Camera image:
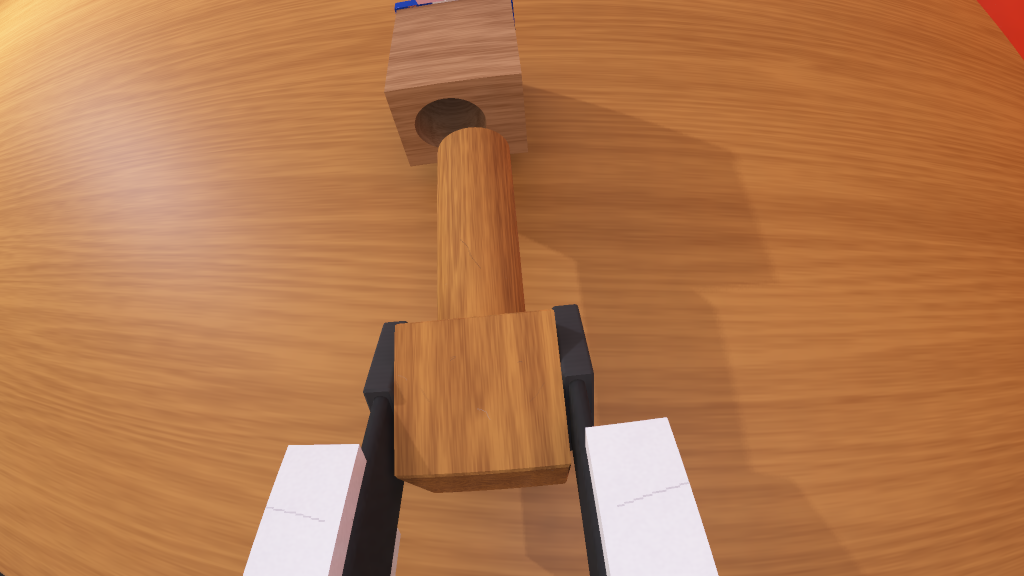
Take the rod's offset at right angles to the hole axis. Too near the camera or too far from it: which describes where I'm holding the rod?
Too near the camera.
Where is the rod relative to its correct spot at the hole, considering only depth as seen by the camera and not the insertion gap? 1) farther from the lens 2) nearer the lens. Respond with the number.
2
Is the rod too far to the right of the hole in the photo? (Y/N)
Y
